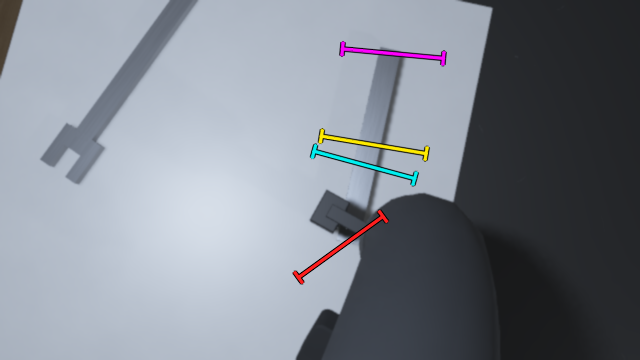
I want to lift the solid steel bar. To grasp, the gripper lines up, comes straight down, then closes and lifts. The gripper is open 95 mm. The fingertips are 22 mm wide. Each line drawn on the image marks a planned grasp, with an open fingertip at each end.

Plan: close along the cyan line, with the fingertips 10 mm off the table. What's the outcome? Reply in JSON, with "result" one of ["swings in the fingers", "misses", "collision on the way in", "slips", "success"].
{"result": "success"}
